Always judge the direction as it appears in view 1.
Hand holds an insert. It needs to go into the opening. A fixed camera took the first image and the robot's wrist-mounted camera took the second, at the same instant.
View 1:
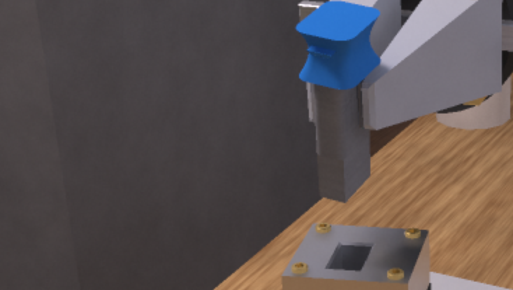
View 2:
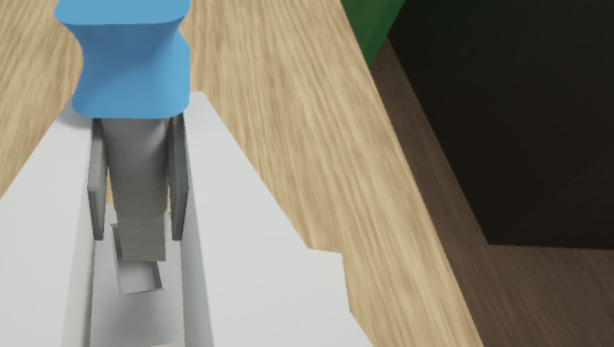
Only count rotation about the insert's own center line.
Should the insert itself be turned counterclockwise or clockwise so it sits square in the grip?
counterclockwise
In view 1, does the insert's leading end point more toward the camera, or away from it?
away
